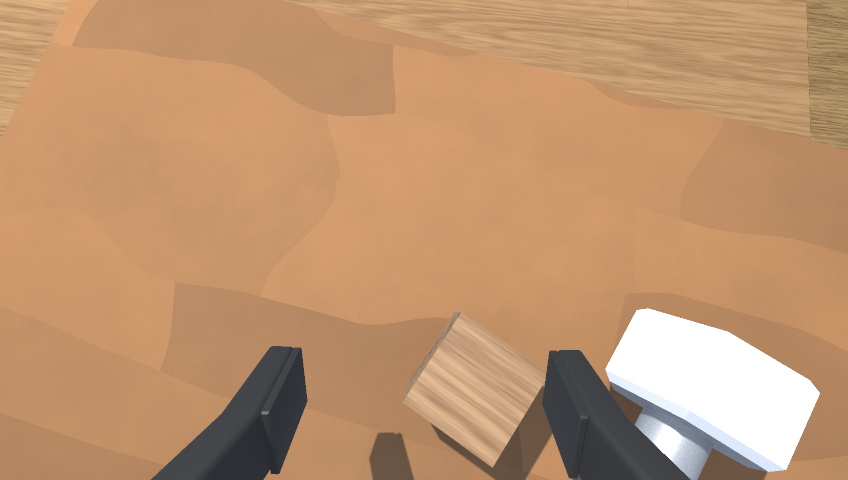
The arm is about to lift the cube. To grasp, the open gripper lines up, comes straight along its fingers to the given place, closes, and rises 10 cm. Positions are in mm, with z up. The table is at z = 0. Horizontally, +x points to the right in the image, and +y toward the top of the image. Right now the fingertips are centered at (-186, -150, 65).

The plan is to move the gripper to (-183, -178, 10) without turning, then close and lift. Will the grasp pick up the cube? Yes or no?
No

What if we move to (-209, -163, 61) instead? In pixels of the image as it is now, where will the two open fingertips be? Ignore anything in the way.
(231, 414) and (467, 417)

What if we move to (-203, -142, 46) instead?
(273, 339) and (478, 342)

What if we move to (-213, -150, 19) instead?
(272, 356) and (446, 358)
